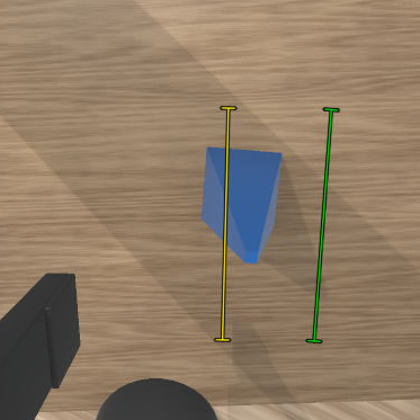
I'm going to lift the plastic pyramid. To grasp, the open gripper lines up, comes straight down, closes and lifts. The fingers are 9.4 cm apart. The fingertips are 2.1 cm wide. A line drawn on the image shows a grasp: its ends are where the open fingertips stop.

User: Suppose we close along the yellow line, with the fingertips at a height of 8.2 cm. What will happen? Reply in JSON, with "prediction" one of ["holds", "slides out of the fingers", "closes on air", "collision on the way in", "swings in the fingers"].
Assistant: {"prediction": "holds"}
